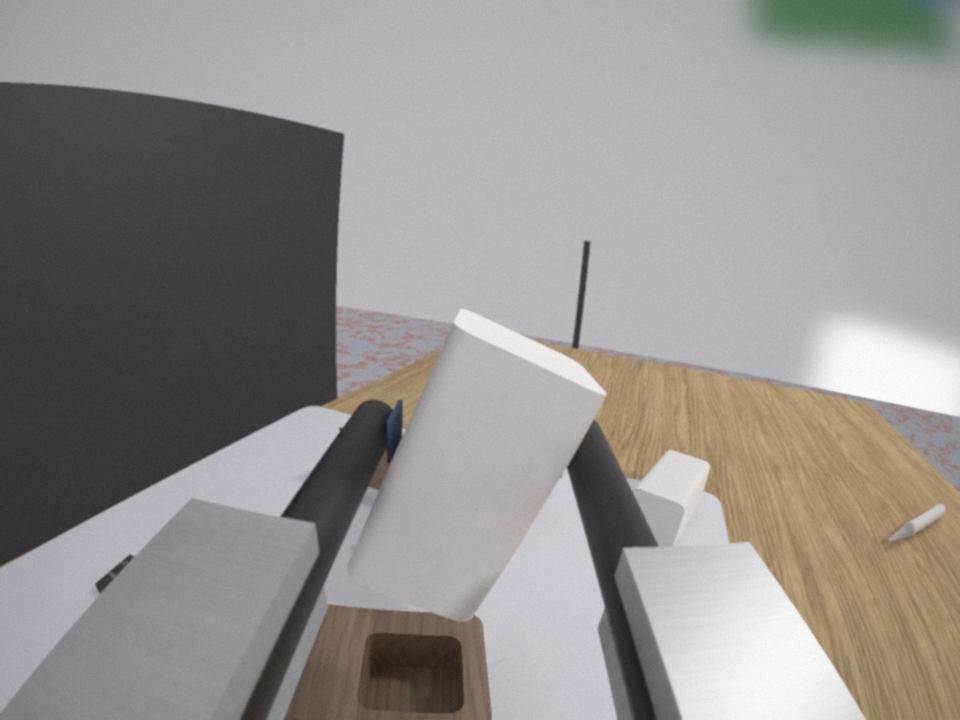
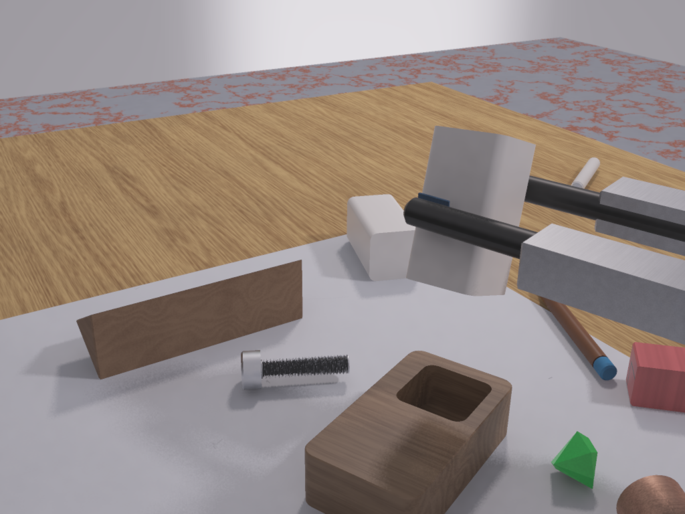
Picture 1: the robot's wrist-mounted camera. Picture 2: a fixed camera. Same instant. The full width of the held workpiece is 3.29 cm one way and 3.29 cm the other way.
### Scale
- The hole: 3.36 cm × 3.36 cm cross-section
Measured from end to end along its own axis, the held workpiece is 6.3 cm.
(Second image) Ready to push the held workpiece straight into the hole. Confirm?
Not yet. Swing the held workpiece's back end 7° left and 20° towards the camera, pivoting on its tip. Roll it 5° counterclockwise, as seen from its back end. Move the held workpiece 1.3 mm left and 1.8 mm towards the camera. Then guide it straight in.

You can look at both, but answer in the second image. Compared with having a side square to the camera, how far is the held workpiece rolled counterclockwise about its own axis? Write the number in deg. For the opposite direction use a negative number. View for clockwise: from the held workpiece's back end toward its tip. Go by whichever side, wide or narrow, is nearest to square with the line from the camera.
-28
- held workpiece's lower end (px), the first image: (417, 562)
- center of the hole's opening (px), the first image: (412, 671)
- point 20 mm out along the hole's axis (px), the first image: (410, 635)
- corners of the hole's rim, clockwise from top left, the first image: (367, 631), (461, 635), (465, 713), (355, 707)
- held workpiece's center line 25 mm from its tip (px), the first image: (455, 488)
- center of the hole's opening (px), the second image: (444, 391)
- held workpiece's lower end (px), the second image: (455, 286)
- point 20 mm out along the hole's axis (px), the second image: (447, 353)
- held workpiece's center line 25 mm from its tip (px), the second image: (467, 226)
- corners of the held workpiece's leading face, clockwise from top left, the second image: (401, 277), (441, 277), (508, 294), (471, 296)
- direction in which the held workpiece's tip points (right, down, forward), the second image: [-0.18, 0.98, 0.11]
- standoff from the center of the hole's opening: 51.6 mm
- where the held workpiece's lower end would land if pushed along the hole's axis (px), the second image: (447, 389)
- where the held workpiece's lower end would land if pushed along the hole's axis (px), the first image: (418, 672)
